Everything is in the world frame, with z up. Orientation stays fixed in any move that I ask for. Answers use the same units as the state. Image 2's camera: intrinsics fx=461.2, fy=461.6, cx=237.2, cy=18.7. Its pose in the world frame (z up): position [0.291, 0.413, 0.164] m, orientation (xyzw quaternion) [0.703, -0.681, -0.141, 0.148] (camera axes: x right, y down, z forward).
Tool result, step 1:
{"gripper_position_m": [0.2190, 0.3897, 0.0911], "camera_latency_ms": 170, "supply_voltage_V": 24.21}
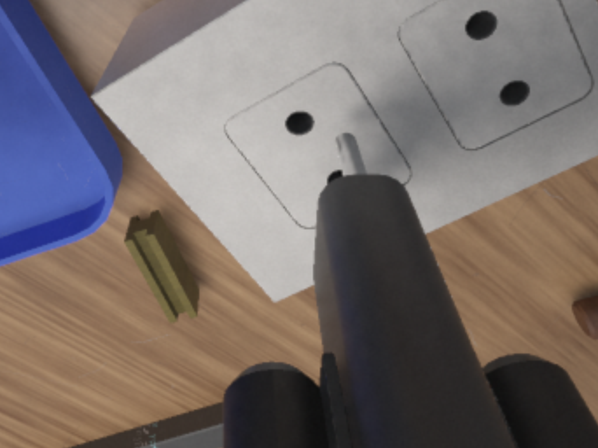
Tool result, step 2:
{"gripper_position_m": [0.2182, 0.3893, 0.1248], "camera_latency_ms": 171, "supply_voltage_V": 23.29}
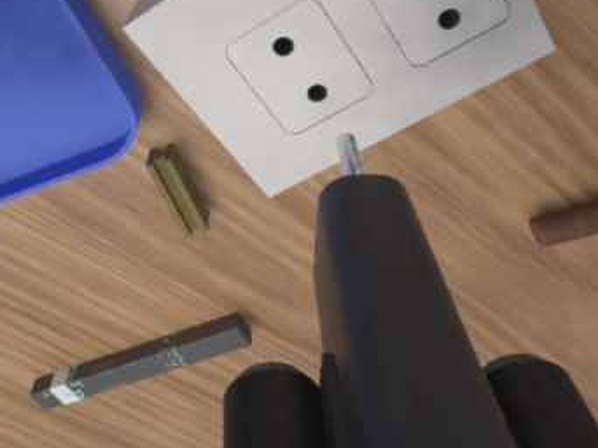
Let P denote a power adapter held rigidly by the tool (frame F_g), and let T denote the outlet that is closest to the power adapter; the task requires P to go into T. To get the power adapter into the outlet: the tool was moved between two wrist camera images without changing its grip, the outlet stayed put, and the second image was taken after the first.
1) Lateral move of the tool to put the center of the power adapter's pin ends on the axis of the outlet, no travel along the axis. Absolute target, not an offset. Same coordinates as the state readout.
[0.2219, 0.3936, 0.1248]
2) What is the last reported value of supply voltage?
23.29 V
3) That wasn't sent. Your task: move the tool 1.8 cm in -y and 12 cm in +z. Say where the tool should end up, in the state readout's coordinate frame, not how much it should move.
[0.2182, 0.3713, 0.2448]
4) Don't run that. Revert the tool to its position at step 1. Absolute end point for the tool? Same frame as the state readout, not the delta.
[0.2190, 0.3897, 0.0911]
